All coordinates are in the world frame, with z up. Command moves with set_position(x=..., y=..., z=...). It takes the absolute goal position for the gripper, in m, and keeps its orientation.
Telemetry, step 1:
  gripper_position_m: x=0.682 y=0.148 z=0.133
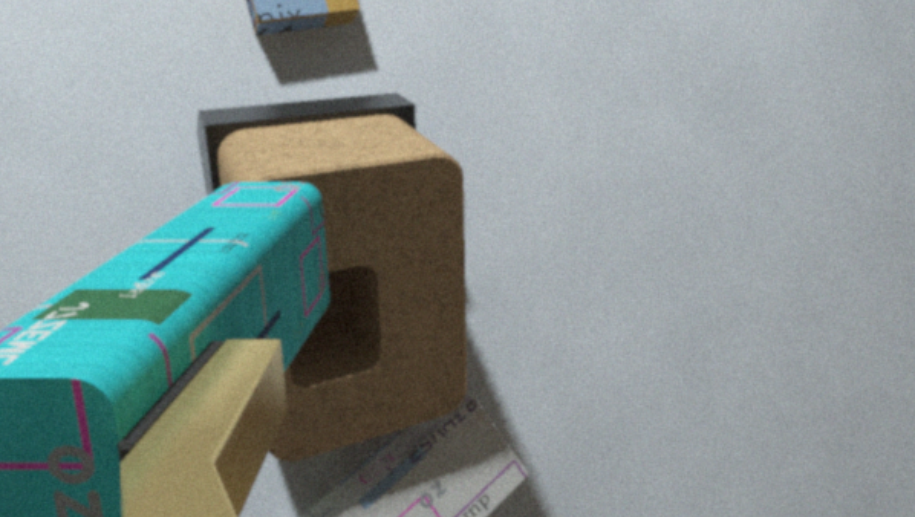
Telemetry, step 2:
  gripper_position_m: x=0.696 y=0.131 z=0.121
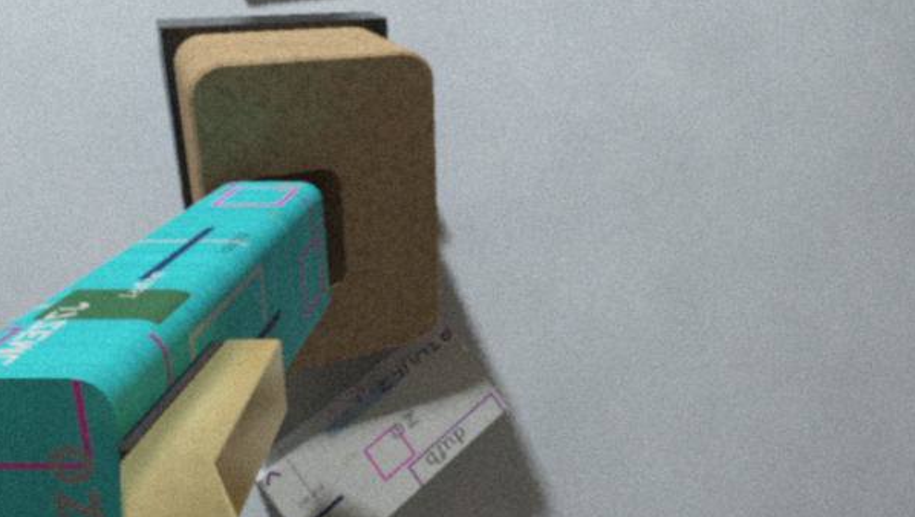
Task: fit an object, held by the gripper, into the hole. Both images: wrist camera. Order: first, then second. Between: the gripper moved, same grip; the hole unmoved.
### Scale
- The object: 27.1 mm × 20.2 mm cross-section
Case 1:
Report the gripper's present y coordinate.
0.131
